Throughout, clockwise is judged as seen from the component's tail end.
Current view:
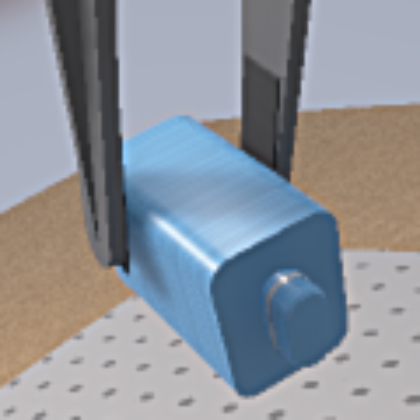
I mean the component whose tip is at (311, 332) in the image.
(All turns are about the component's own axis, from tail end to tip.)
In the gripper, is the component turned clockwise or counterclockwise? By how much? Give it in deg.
clockwise, 13°
